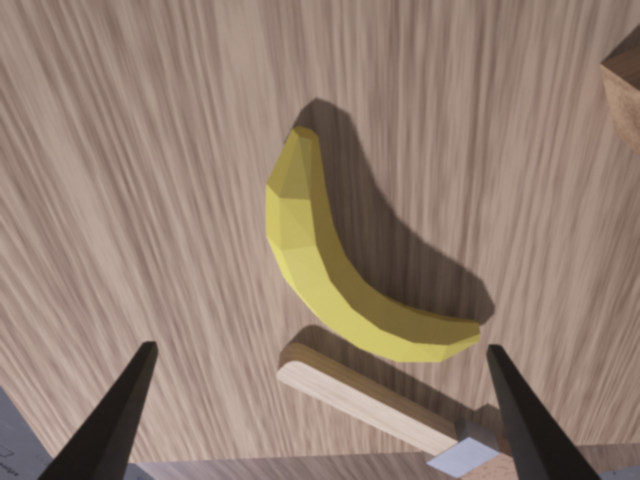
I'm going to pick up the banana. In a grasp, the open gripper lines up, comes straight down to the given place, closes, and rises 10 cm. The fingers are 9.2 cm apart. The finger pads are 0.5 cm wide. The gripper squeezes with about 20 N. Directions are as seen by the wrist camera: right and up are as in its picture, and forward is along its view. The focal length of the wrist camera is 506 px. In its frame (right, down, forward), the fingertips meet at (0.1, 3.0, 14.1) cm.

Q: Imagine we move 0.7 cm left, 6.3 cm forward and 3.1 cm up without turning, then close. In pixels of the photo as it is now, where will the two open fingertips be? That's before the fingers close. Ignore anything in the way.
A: (190, 235) and (418, 237)

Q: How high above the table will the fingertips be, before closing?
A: 1.0 cm

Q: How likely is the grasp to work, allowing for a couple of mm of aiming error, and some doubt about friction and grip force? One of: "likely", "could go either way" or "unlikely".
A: could go either way

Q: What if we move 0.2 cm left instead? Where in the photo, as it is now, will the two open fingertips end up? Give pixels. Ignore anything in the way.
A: (150, 346) and (479, 349)

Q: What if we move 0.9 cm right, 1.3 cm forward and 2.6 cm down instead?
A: (200, 421) and (501, 424)

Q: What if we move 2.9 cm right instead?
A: (261, 346) and (591, 349)

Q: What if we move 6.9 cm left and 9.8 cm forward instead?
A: (79, 302) and (273, 304)
